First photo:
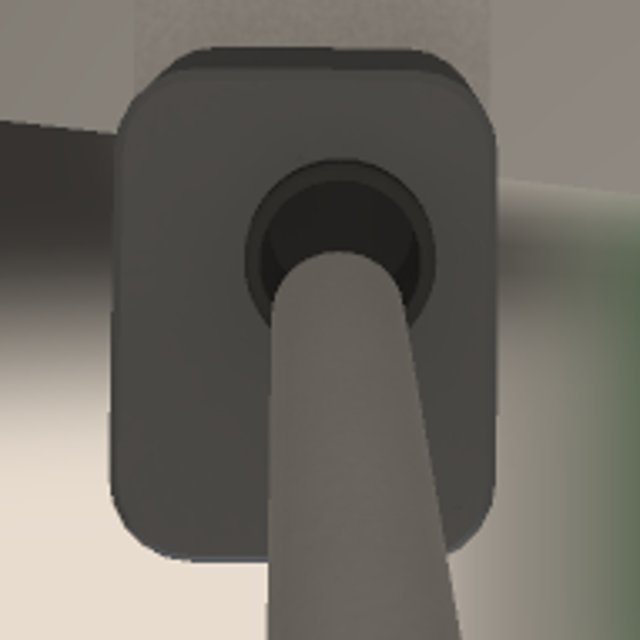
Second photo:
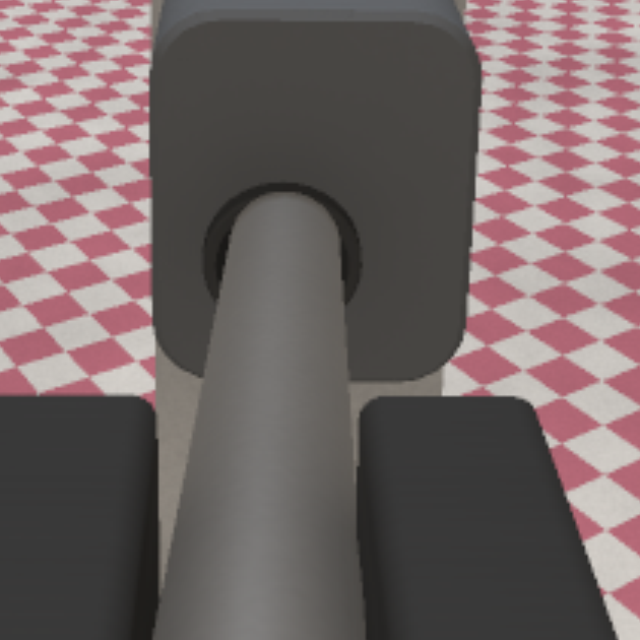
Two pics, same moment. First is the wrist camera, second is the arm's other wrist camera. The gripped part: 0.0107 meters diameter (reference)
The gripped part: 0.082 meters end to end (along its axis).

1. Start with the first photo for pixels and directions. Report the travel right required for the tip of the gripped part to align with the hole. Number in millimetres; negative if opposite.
+0.2
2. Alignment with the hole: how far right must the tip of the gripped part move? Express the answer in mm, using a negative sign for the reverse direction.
+0.2
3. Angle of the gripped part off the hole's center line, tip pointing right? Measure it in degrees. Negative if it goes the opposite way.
-2
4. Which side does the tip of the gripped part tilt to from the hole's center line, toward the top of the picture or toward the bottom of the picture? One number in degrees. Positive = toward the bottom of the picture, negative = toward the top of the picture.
-11
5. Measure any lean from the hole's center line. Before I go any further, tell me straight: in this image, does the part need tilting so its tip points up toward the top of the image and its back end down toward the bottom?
No
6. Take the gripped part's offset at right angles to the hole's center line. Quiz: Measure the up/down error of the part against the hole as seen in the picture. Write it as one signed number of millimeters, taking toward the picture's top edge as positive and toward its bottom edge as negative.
-3.7 mm
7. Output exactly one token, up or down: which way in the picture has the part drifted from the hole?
down
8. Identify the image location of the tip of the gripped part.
[337, 314]
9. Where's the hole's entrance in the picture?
[340, 261]
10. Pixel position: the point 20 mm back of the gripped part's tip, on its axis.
[348, 446]
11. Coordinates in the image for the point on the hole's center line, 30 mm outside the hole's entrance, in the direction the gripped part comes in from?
[337, 372]
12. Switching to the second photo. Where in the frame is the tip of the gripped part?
[284, 244]
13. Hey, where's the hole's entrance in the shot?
[282, 266]
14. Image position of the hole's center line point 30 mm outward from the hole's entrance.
[289, 451]
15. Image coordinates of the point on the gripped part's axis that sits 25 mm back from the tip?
[278, 339]
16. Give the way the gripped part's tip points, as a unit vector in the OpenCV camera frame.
[0.05, -0.12, 0.99]
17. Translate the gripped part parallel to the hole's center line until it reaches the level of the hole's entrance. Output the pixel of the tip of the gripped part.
[284, 233]
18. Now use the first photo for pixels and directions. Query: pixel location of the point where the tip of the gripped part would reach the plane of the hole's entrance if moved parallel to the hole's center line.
[338, 306]
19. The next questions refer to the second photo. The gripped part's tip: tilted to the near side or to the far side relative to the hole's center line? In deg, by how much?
Far side, 11 deg
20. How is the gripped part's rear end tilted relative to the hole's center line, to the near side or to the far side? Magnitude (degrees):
Near side, 11 deg
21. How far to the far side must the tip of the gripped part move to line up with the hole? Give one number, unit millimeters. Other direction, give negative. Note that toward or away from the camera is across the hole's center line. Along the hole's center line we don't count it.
+3.7
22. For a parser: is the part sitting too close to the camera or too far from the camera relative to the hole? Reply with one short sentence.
It is too close to the camera.
